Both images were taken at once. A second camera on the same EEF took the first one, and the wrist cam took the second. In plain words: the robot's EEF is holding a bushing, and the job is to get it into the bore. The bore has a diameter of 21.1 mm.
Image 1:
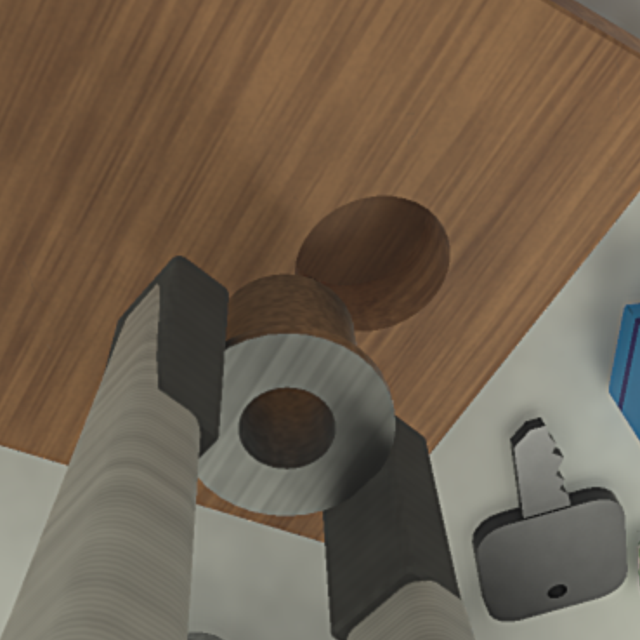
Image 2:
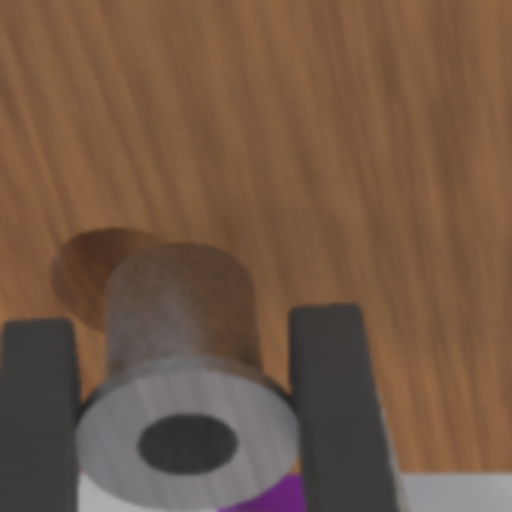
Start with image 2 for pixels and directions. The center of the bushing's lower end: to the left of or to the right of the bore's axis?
Right
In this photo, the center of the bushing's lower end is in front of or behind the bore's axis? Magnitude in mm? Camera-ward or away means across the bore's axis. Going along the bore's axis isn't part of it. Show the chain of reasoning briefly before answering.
Image 2: leading end at [179, 295], bore at [129, 286]
Image 1: leading end at [284, 337], bore at [373, 266]
Let g be the gap along the axis, d the offset away from image 2's camera, and s the offset to the right in image 2
s ≈ 6.1 mm
In image 2 it looks -0.4 mm out along the axis: 0.76 g + 0.66 d - 0.01 s = -0.4
In image 1 it looks -13.5 mm across the axis (right is positive): 0.96 d - 0.27 s = -13.5
Solving: g = 10.3 mm, d = -12.3 mm
Final answer: 12.3 mm in front
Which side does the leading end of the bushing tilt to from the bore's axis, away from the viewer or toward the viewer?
Away
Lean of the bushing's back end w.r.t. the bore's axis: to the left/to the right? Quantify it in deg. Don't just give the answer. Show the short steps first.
Leading end at [179, 295]
20 mm back along its center line: [187, 439]
If it were straight, that would be at [150, 438]
The difference has a component of 36.6 px to the right
At about 9.6 px/mm, that's 36.6 / 9.6 = 3.8 mm
Its back end leans asin(3.8 / 20) = 11° that way, so its leading end points to the left
Final answer: 11° right
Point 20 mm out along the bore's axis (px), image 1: [411, 356]
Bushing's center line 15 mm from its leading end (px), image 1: [286, 401]
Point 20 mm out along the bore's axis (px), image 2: [98, 414]
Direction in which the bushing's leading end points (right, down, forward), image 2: [-0.02, -0.60, 0.80]
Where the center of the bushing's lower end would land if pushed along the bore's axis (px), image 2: [192, 231]
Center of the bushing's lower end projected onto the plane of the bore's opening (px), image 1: [272, 292]
